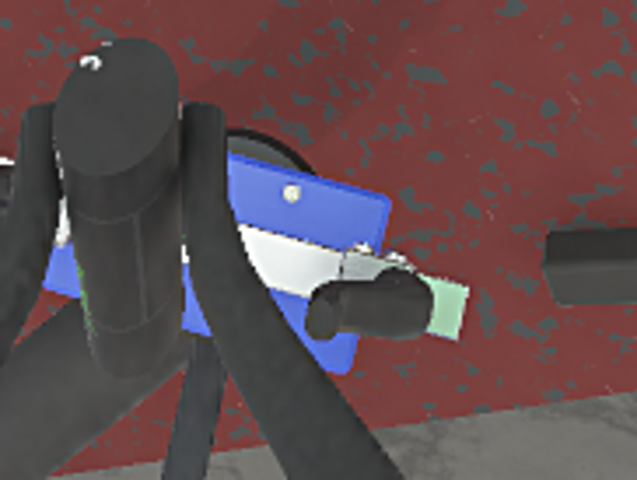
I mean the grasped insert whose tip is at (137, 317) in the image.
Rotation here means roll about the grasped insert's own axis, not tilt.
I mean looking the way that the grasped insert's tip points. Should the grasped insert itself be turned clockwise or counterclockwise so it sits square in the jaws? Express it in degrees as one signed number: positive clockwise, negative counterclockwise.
-20

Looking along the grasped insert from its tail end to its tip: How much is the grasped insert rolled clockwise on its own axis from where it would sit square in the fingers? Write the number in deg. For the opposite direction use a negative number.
+20

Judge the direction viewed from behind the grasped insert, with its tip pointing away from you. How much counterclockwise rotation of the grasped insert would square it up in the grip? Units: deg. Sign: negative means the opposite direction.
+20
